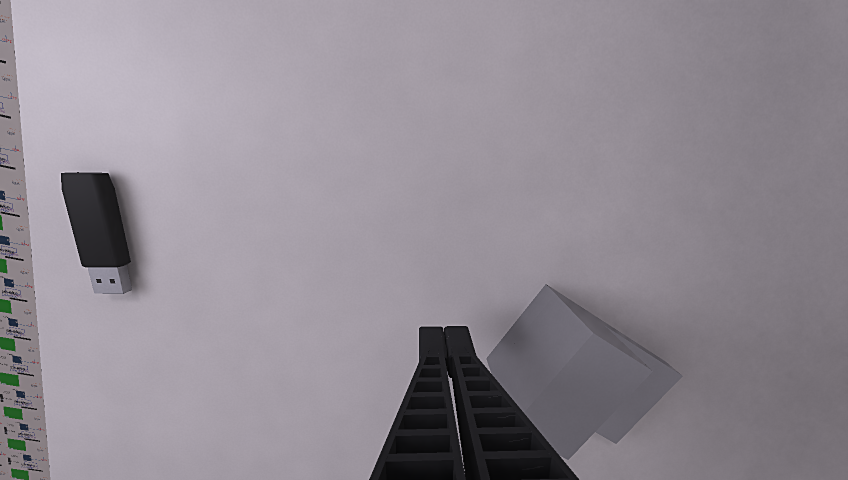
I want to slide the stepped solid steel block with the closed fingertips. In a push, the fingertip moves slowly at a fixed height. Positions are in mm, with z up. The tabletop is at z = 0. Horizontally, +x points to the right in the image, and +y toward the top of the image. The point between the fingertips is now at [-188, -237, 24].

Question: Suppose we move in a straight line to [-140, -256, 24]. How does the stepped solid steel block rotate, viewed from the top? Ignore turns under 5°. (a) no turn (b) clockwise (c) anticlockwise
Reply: a

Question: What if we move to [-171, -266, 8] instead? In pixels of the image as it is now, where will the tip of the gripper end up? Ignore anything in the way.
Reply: [477, 373]

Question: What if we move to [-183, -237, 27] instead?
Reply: [457, 341]

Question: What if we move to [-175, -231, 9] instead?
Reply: [472, 303]

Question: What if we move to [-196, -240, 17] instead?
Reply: [420, 334]
